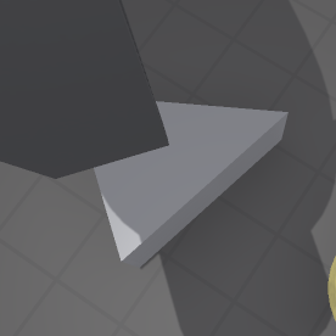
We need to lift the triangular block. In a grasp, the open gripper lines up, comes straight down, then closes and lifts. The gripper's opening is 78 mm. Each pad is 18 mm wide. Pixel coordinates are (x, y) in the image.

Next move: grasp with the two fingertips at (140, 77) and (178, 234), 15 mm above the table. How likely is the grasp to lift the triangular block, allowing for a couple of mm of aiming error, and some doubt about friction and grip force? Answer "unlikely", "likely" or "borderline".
borderline
